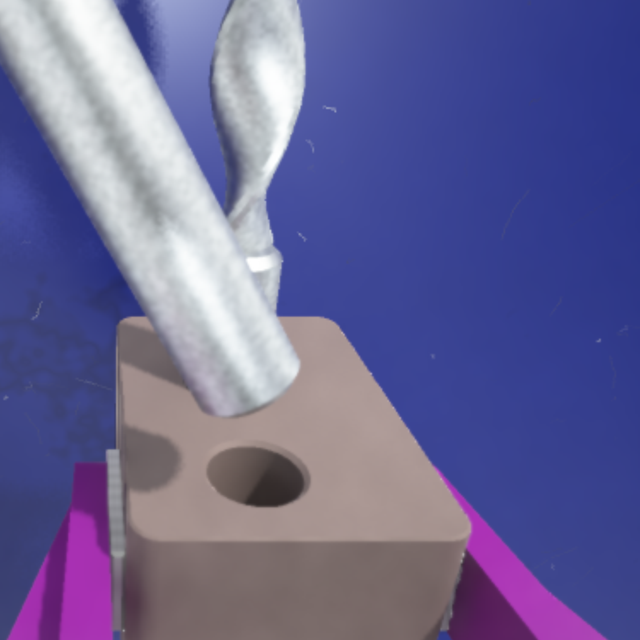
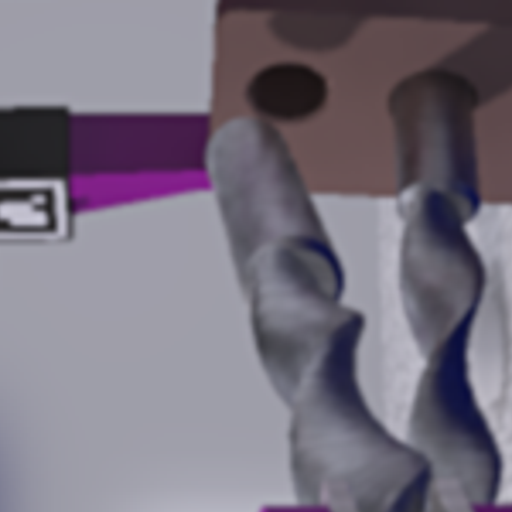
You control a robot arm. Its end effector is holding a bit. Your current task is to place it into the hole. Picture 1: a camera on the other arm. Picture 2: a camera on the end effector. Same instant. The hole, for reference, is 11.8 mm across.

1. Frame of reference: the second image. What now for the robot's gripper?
Tilt the bit's back end 8° left and 30° away from the camera, pivoting on its leading end. Shift the bit 5.8 mm right and 3.2 mm away from the camera. Then push it straight in.
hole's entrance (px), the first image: [255, 471]
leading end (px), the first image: [252, 390]
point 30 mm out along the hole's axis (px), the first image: [284, 241]
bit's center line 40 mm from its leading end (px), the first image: [59, 38]
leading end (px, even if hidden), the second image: [246, 154]
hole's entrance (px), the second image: [288, 94]
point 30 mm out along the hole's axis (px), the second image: [284, 250]
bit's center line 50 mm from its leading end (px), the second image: [296, 294]
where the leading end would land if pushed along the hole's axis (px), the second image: [250, 77]
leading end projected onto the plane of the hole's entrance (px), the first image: [239, 503]
